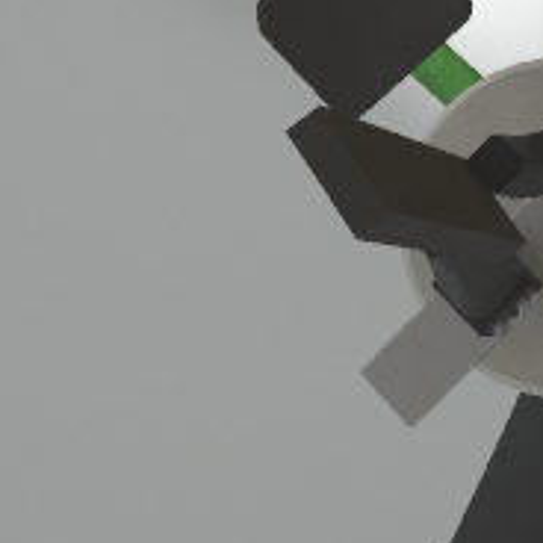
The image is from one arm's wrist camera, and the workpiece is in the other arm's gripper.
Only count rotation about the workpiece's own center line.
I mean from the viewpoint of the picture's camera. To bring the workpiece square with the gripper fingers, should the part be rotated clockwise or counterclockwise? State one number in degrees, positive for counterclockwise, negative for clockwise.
9.5

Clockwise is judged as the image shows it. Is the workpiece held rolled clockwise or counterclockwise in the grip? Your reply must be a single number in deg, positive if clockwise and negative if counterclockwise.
9.5
